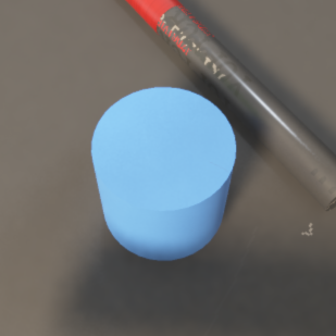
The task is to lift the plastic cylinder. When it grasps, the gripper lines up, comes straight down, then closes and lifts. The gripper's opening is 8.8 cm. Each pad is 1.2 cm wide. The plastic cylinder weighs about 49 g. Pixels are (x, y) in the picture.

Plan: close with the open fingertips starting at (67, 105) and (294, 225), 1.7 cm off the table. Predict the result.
It's held firmly, and lifts cleanly.
